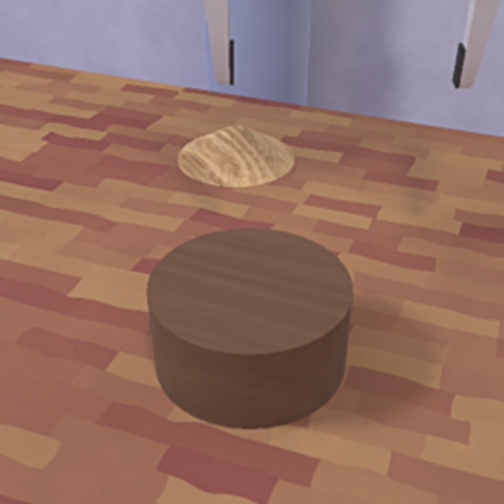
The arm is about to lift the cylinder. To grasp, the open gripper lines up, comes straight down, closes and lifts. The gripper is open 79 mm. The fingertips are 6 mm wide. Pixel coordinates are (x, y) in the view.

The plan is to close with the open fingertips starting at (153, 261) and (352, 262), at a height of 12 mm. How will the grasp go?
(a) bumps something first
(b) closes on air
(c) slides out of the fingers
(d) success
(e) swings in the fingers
b
